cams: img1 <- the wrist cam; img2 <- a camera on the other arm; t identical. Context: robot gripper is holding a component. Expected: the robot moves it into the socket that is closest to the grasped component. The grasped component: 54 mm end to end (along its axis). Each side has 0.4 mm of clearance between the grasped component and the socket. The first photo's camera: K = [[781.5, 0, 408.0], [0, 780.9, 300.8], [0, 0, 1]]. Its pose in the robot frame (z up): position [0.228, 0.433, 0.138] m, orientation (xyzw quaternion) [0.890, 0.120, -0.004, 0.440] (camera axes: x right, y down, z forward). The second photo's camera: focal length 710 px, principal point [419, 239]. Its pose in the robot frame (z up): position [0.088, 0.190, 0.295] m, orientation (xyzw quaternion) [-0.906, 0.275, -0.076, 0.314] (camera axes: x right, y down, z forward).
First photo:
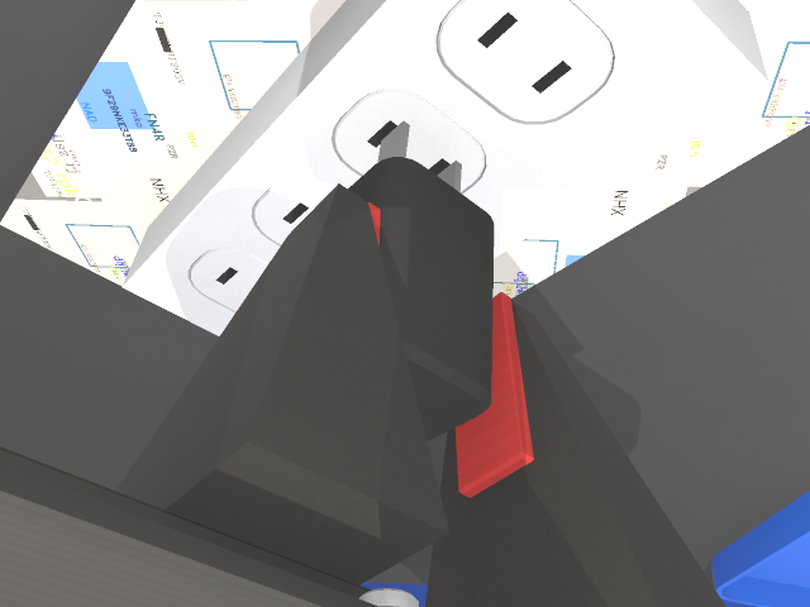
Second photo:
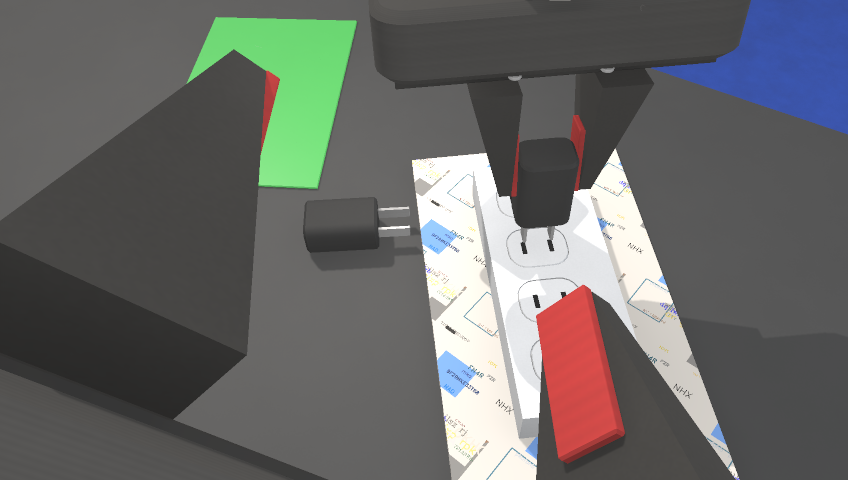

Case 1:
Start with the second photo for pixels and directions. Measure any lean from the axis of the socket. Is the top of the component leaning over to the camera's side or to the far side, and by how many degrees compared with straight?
To the far side, 3 degrees.

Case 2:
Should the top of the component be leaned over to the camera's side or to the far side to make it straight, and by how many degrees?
To the camera's side, 3 degrees.

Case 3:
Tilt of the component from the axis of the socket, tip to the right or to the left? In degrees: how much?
Right, 1°

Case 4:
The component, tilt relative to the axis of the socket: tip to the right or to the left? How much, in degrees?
Right, 1°

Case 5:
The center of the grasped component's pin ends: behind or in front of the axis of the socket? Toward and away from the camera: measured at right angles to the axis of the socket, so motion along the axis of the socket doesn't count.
Behind

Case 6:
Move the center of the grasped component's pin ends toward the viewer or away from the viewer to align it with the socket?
Toward

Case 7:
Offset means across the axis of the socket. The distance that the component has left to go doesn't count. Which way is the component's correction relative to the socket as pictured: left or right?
Right

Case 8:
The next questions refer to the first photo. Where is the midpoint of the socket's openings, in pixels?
[409, 153]

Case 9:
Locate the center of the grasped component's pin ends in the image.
[422, 151]

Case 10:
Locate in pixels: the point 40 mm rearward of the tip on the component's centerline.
[403, 321]

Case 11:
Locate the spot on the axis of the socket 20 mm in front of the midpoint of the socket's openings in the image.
[396, 230]

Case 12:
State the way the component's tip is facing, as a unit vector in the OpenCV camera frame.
[0.08, -0.76, 0.64]

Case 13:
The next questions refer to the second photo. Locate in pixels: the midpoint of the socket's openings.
[537, 246]

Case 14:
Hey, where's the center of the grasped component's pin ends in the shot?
[536, 236]

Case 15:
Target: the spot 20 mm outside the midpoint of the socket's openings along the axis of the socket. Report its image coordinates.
[541, 219]

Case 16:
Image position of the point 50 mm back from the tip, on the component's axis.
[546, 158]

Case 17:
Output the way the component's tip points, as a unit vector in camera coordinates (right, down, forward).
[0.04, 0.65, 0.76]

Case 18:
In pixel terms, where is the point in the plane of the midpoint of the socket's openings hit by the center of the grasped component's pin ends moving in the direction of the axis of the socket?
[536, 240]

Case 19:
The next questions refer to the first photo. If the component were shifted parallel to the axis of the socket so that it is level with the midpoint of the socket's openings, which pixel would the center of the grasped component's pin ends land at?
[423, 142]
